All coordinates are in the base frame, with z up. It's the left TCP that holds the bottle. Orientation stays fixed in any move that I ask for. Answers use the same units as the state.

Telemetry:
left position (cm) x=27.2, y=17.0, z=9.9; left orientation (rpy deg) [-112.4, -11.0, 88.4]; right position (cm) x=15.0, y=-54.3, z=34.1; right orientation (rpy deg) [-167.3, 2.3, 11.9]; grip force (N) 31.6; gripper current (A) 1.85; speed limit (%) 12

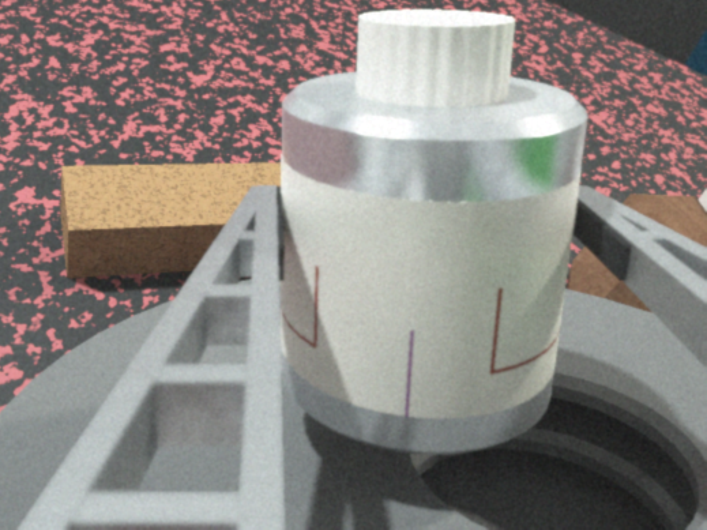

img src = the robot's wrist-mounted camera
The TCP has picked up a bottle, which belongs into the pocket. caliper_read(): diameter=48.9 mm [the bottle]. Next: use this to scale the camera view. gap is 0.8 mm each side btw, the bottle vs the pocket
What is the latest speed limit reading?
12%

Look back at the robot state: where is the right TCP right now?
x=15.0, y=-54.3, z=34.1
